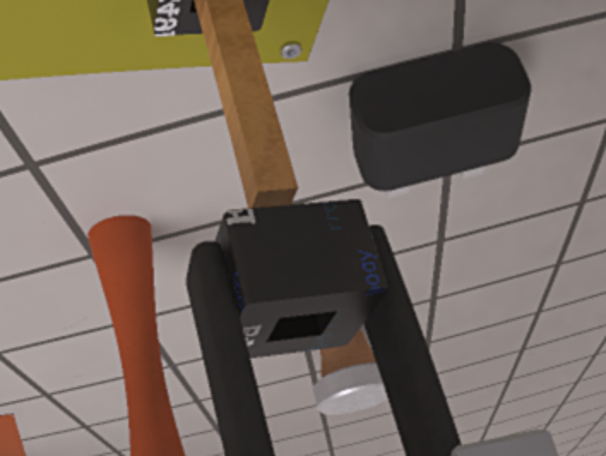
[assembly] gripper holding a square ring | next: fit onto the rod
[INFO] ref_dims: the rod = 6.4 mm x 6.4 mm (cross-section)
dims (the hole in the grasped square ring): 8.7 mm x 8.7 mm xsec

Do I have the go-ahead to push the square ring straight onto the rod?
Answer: Yes. It's lined up and straight, so push it straight on.
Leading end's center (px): x=279, y=238
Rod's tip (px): x=273, y=201
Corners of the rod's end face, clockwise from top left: x=257, y=191, x=298, y=188, x=288, y=210, x=249, y=213
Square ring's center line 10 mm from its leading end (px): x=294, y=299
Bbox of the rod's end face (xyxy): [249, 188, 298, 213]
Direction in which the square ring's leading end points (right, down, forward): [-0.15, -0.87, 0.47]
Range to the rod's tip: 13.9 cm
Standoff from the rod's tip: 6 mm
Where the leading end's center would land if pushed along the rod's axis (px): x=269, y=202
